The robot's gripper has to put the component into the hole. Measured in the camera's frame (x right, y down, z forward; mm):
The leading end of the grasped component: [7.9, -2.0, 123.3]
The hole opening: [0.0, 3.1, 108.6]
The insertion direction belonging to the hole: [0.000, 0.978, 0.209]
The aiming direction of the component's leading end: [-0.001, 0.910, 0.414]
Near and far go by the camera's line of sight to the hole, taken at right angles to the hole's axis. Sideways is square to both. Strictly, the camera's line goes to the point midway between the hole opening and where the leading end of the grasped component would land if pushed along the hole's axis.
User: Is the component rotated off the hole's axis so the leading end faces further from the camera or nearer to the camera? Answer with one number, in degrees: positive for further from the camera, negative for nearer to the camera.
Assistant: 12
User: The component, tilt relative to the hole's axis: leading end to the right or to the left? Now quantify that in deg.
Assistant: 0 degrees
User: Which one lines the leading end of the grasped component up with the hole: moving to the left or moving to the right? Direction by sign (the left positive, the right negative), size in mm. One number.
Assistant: 7.4
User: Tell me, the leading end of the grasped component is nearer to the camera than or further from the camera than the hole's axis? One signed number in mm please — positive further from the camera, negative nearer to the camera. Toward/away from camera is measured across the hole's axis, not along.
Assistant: 15.6
